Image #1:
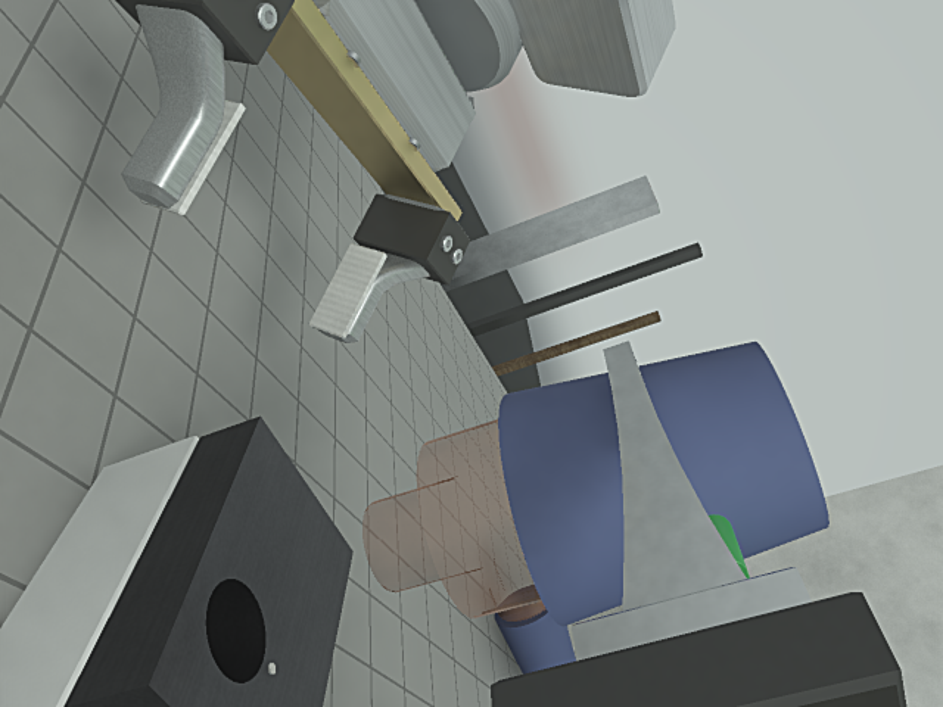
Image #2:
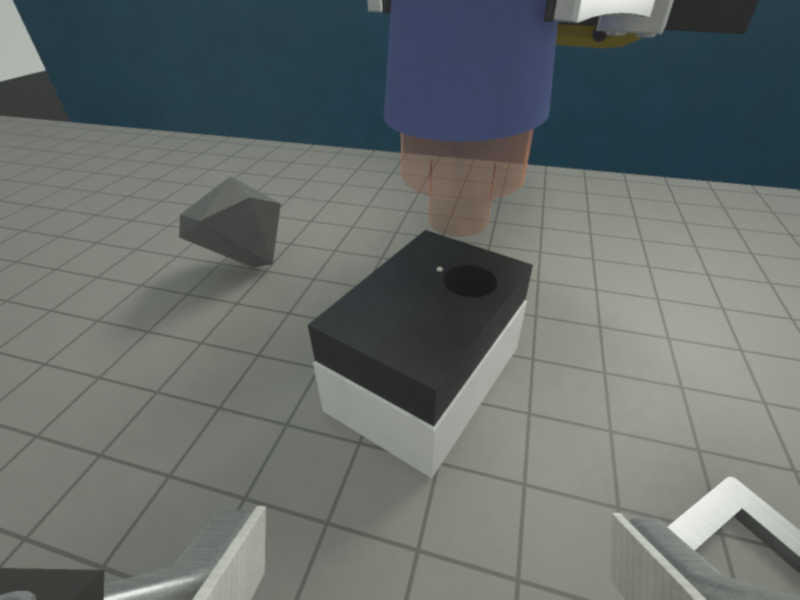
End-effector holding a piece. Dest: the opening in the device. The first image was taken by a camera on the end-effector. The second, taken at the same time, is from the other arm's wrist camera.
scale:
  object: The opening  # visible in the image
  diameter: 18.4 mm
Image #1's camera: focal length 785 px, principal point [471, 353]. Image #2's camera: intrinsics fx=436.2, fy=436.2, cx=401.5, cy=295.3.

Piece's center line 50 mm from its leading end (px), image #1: [643, 472]
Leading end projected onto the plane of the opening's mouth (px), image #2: [452, 297]
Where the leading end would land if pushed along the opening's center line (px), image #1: [255, 584]
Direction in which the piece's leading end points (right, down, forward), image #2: [0.01, 0.78, 0.62]
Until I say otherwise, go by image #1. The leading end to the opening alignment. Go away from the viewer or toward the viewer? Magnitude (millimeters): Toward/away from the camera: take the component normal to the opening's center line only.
Toward, 8.7 mm
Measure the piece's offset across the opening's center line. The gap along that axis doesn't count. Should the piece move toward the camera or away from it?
toward
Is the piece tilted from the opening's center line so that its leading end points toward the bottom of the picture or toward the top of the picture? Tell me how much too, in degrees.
0°
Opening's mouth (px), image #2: [470, 280]
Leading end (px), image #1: [382, 547]
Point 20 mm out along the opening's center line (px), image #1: [335, 602]
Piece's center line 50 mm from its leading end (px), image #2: [474, 16]
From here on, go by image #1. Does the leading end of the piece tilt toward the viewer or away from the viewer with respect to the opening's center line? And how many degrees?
0°
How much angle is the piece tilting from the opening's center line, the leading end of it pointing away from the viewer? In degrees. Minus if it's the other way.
0
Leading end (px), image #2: [458, 222]
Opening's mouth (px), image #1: [237, 629]
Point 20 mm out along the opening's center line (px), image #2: [475, 229]
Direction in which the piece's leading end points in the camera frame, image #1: [-0.92, 0.31, 0.22]
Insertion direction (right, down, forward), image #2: [0.01, 0.78, 0.63]
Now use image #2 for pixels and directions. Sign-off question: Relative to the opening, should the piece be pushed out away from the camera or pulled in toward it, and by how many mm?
Out away from the camera, 9.8 mm
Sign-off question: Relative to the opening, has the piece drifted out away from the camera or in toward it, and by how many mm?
In toward the camera, 9.8 mm
